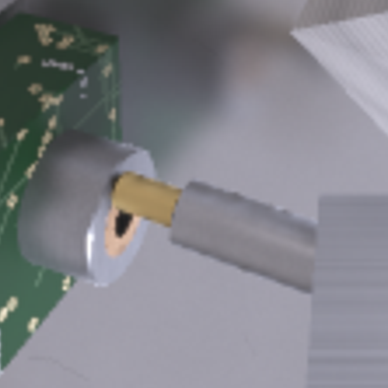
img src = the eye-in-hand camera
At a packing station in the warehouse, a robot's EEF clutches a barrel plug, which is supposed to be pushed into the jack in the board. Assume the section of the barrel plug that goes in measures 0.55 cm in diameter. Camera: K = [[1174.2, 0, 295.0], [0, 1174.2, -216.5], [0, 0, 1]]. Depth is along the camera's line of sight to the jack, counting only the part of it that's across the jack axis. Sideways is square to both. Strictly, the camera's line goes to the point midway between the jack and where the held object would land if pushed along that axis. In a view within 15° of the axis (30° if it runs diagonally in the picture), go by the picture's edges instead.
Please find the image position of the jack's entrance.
[124, 216]

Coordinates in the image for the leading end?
[117, 187]

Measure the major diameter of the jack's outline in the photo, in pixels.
44 px

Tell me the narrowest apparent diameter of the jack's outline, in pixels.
16 px

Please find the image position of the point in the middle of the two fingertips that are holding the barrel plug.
[367, 255]

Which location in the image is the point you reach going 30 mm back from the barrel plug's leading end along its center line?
[309, 256]

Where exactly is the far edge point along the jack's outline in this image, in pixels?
[132, 219]

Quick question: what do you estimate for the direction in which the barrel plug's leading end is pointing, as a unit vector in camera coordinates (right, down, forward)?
[-0.92, -0.20, 0.32]

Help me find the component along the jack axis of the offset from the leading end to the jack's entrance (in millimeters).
0 mm

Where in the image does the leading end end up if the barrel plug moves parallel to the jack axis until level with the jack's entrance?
[115, 187]

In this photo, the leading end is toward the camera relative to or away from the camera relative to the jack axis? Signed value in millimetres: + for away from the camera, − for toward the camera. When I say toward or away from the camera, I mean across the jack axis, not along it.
-6

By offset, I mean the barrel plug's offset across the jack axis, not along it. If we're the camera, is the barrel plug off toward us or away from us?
toward us

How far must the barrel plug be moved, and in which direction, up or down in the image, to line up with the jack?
4 mm down

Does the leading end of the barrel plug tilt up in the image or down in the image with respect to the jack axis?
up

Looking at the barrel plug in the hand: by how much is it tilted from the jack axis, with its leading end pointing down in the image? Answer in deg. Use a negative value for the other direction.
-3
